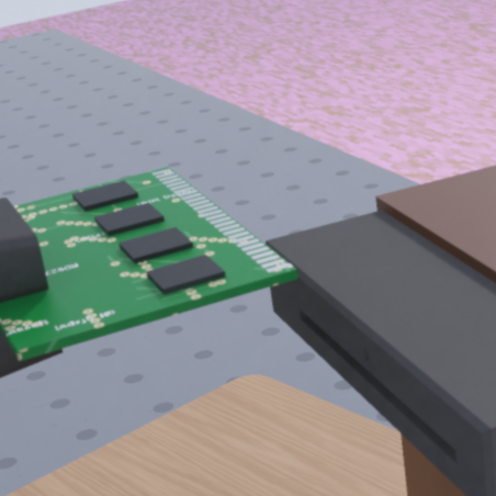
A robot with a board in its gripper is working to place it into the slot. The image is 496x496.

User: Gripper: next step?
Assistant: Tilt the board's back end 2.1 degrees further from the camera, pivoting on its leading end. Move the board 32 mm toward the bottom of the picture and 17 mm nearer to the camera. Then guide it straight in.

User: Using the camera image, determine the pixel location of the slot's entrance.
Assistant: (368, 376)

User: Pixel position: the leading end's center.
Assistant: (226, 216)

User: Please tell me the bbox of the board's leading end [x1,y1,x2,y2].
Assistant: [170, 167, 296, 276]

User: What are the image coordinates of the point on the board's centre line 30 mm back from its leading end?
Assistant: (56, 263)

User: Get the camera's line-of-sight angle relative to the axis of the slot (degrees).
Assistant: 70.7 degrees

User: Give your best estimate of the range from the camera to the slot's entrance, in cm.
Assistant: 20.8 cm

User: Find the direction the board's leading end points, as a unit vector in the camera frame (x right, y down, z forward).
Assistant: [0.90, -0.28, 0.33]

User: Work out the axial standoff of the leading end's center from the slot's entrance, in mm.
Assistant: 11 mm

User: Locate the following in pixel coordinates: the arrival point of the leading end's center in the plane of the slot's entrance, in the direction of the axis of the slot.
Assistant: (284, 201)
